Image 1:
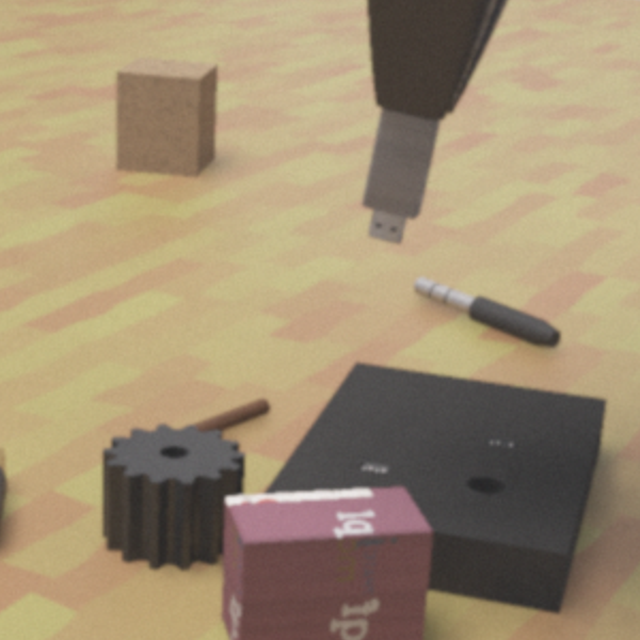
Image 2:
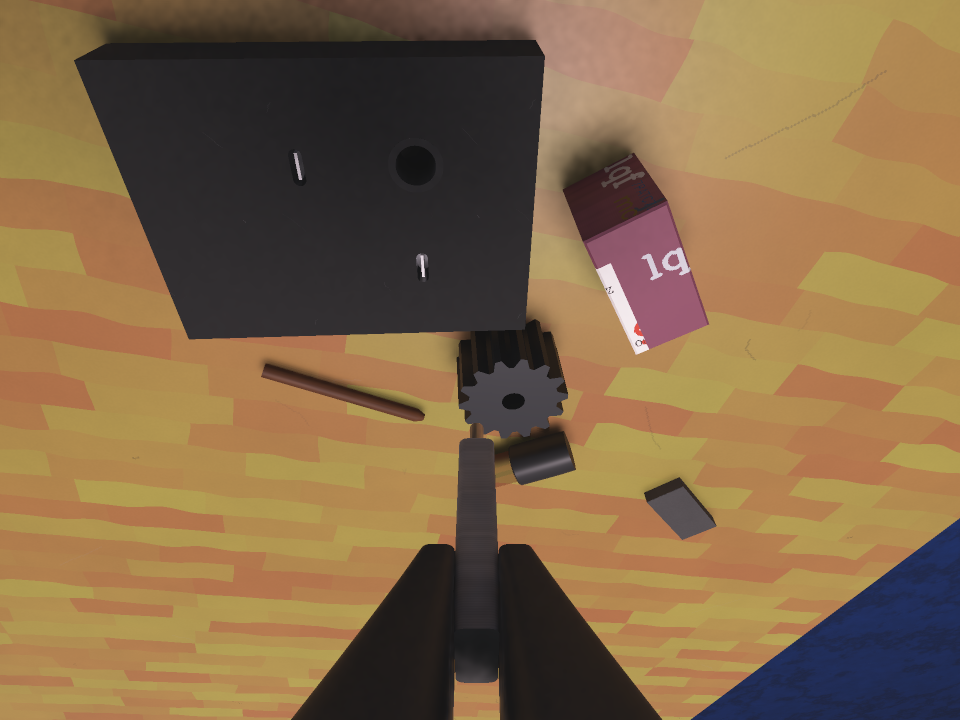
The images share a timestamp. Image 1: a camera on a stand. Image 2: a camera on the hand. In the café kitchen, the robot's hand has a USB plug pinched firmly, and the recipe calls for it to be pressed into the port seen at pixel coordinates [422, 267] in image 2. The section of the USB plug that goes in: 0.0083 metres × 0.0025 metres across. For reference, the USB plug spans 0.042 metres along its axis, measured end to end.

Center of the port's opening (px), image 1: (375, 467)
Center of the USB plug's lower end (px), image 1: (384, 239)
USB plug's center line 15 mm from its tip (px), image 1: (397, 177)
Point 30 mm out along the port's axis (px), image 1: (383, 356)
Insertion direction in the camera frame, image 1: [-0.05, 0.94, 0.35]
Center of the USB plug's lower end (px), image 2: (476, 439)
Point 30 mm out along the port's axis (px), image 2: (420, 335)
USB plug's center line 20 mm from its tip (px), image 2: (476, 520)
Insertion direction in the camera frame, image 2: [-0.05, -0.65, 0.75]
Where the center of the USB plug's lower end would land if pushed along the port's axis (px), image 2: (464, 265)
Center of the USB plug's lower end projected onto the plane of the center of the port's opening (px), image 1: (366, 485)
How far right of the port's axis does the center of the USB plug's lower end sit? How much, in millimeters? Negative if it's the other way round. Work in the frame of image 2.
+11
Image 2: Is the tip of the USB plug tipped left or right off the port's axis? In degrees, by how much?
3.1 deg right
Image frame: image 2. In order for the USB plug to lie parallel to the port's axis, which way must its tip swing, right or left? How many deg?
3.1 deg left
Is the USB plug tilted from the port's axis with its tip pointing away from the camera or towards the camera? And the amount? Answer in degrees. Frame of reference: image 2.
7.2 deg away
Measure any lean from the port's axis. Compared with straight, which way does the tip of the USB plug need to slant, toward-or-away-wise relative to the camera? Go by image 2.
Toward the camera
